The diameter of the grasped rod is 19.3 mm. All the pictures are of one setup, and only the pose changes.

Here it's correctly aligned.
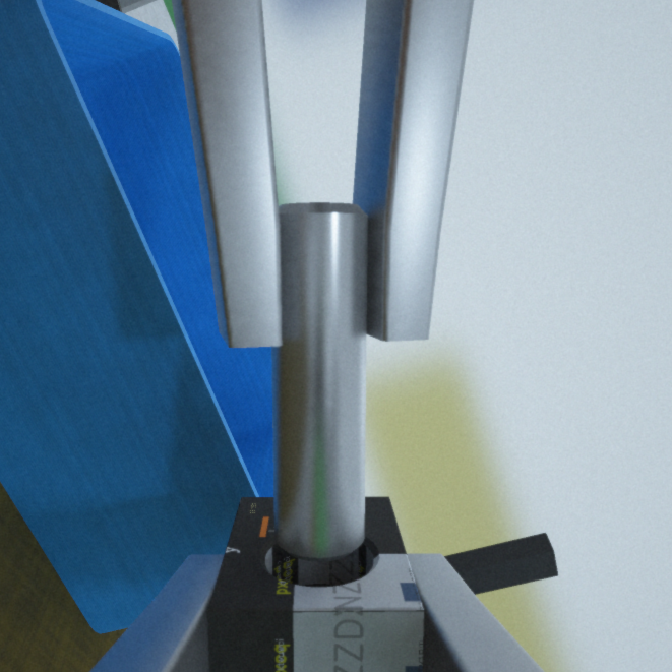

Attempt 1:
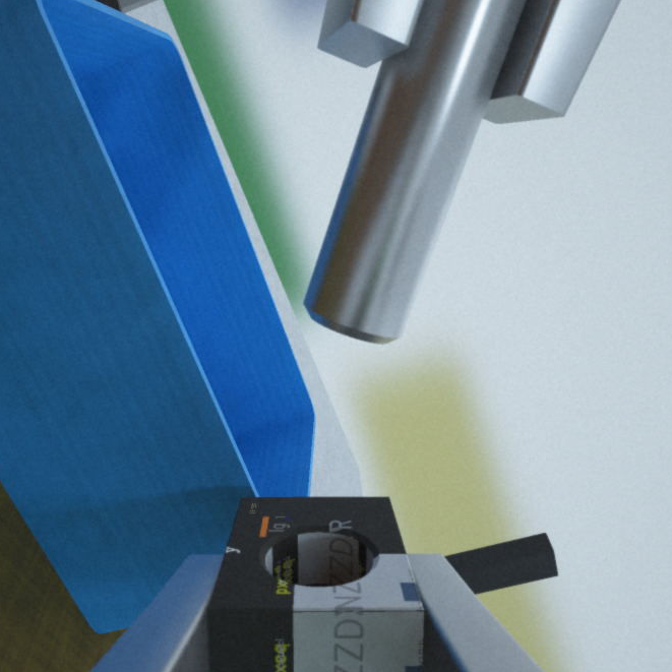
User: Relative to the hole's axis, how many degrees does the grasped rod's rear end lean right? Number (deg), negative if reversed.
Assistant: 18
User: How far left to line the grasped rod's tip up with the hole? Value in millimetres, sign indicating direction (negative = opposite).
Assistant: 5.9
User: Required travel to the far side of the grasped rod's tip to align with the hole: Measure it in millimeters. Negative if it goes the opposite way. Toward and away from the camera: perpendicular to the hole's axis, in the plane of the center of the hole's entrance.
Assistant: 9.5
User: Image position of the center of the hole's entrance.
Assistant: (319, 553)
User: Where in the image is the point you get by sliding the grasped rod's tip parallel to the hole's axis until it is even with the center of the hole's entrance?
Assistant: (347, 577)

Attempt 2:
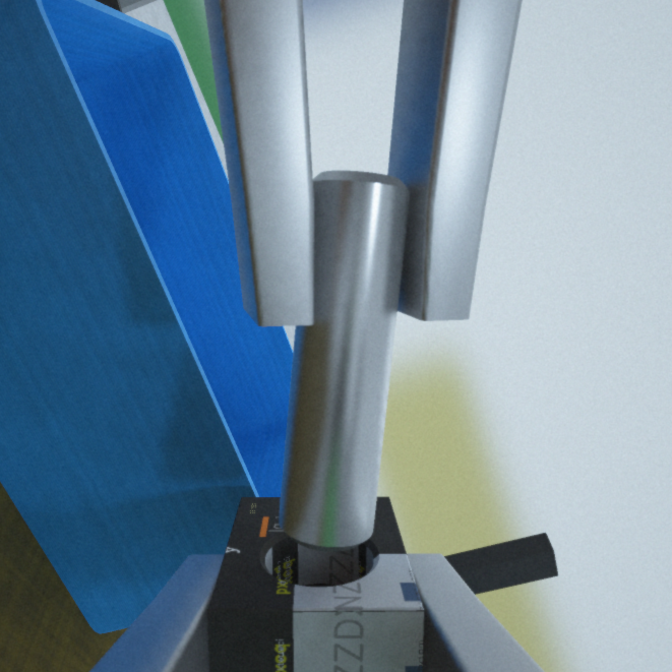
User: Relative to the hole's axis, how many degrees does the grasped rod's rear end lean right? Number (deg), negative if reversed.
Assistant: 5
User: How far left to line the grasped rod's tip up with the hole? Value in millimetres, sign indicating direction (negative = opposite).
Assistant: 1.1
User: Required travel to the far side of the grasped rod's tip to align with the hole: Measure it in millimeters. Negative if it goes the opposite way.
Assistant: 5.5
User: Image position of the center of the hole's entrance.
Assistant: (319, 553)
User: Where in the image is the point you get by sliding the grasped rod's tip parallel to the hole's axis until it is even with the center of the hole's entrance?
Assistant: (324, 566)

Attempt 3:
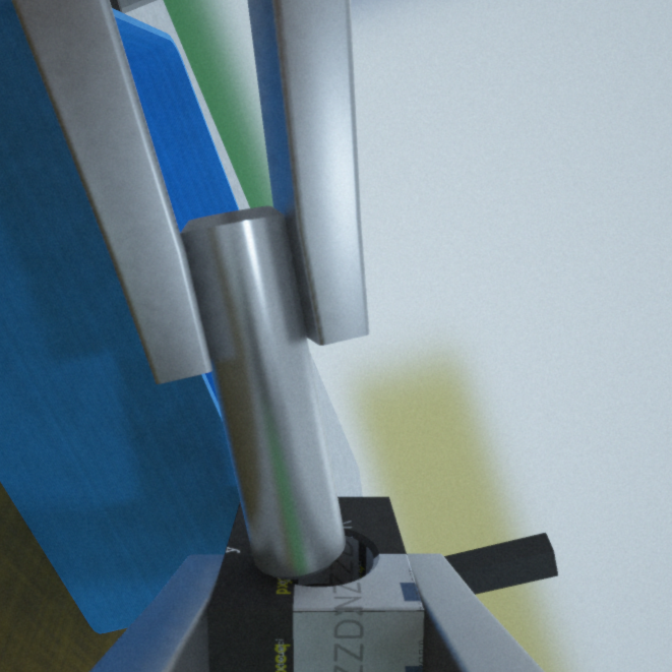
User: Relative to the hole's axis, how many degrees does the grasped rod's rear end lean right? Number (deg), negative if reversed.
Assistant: -10
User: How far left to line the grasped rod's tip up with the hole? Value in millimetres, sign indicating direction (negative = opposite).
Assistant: -3.8
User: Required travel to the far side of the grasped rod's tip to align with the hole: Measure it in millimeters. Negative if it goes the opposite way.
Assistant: 4.2
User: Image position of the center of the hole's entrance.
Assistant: (319, 553)
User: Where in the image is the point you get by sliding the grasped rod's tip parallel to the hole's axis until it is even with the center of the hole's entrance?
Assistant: (301, 563)

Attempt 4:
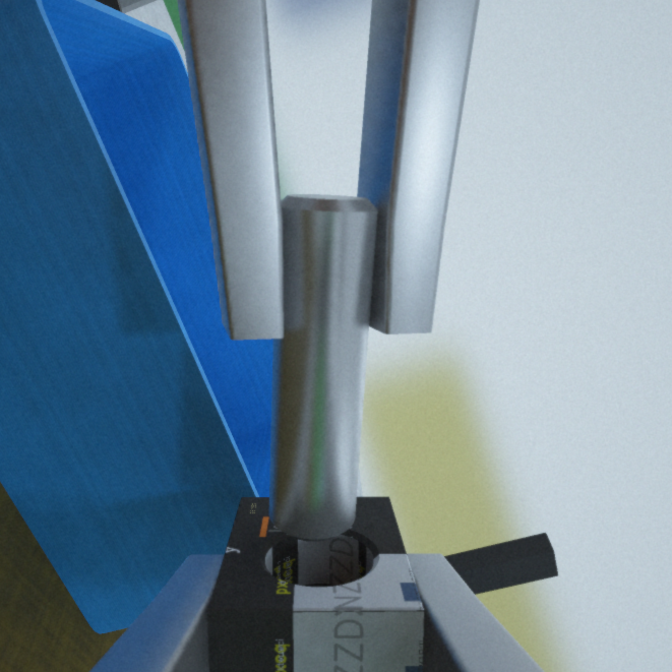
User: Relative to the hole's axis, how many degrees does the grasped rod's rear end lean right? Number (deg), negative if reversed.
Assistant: 3
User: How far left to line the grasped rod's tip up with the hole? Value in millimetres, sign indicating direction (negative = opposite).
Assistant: -1.7
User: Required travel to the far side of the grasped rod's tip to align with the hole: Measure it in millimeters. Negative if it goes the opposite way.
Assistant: -6.3
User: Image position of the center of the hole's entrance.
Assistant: (319, 553)
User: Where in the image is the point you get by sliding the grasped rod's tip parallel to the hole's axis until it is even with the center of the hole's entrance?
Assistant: (311, 538)

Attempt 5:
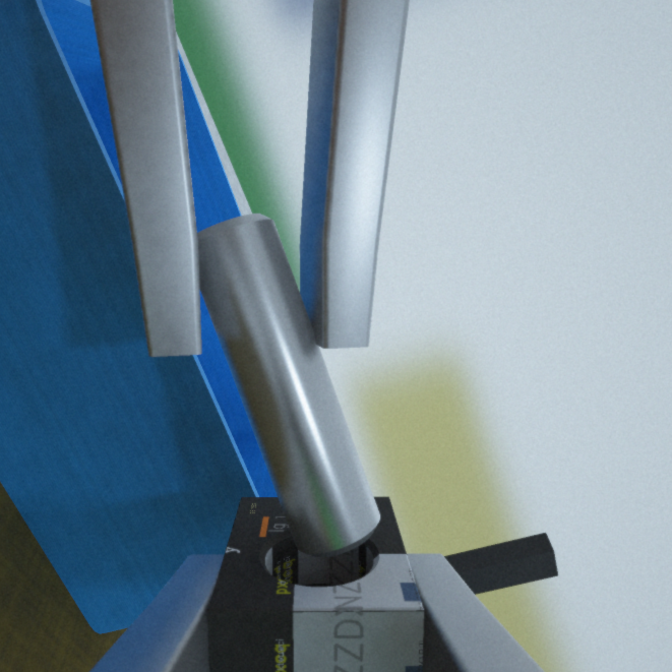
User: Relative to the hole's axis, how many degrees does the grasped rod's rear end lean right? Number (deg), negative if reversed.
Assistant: -20
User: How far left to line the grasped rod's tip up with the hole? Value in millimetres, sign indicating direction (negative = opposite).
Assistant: 4.7
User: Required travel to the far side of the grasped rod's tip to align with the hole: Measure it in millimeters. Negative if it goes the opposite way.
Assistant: -1.5
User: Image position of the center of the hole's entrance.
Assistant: (319, 553)
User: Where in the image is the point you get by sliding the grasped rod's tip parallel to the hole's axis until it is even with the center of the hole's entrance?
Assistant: (341, 549)

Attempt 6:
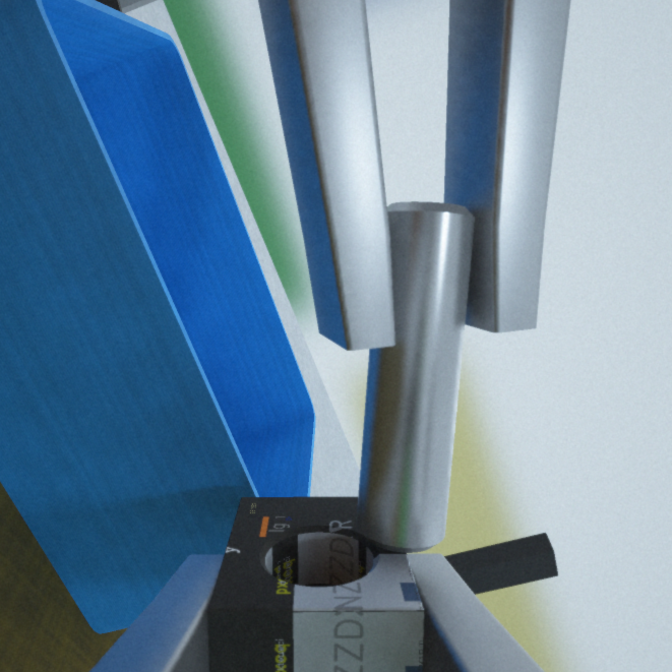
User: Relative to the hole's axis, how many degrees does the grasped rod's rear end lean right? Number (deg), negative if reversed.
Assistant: 4
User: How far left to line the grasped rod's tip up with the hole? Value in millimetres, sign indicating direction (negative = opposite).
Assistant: 17.3
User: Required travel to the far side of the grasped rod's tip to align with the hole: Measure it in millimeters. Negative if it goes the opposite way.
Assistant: -3.8
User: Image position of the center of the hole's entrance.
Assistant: (319, 553)
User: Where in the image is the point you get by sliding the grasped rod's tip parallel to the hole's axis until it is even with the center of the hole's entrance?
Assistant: (399, 547)
